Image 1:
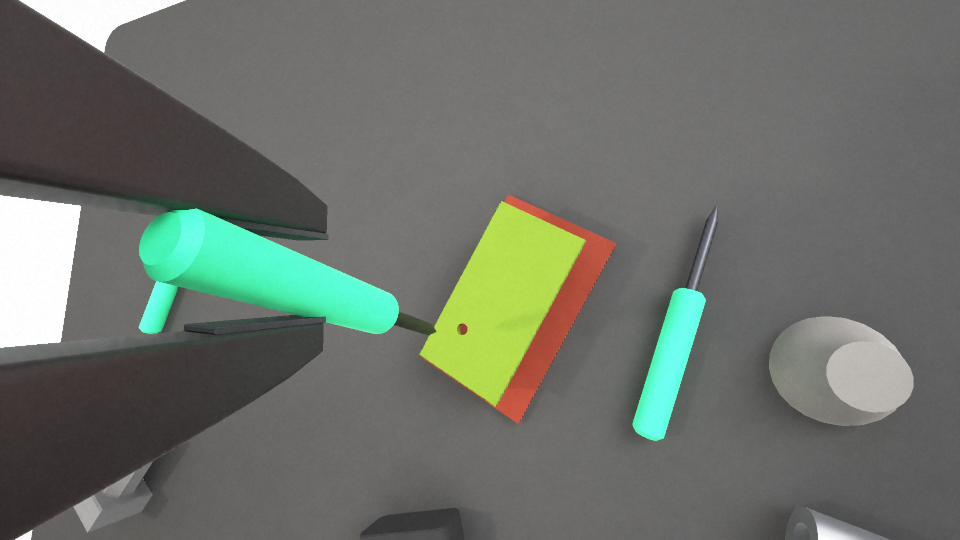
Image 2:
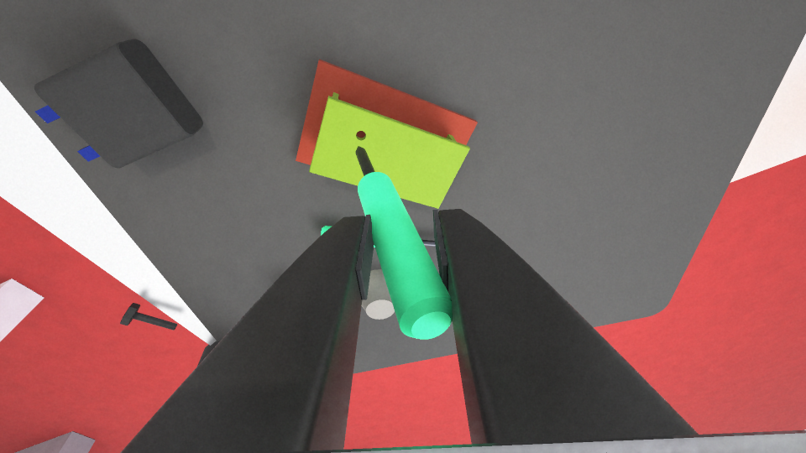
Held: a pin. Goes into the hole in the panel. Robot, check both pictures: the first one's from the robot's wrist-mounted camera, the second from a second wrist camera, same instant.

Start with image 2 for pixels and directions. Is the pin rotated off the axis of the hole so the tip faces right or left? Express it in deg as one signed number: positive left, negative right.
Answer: 8.1
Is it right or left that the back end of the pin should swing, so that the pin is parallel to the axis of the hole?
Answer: Left
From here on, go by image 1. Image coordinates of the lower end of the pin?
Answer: (435, 331)
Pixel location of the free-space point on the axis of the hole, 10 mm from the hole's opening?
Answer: (453, 329)
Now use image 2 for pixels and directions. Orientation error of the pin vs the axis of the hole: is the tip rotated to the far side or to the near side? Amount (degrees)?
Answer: Far side, 1.2 deg
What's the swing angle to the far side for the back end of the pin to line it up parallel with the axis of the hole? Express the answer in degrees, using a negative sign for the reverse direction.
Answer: 1.2
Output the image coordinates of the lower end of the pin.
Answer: (358, 146)
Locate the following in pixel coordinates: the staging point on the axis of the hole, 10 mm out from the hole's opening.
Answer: (361, 143)
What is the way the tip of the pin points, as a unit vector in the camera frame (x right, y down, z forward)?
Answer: [-0.26, -0.56, 0.79]
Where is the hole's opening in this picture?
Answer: (361, 135)
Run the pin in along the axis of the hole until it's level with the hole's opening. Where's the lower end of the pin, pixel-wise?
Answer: (358, 130)
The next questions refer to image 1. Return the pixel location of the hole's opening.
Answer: (462, 329)
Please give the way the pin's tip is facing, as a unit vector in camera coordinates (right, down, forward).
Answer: [0.31, 0.28, 0.91]
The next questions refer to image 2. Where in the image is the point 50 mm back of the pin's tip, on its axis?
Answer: (381, 202)
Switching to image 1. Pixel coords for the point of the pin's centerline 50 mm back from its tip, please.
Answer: (358, 305)
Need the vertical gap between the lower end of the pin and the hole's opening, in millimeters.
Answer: 21 mm
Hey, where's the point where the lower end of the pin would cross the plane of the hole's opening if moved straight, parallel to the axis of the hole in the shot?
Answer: (456, 331)
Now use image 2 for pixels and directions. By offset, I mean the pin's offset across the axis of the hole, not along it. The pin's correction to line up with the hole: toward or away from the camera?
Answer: Away
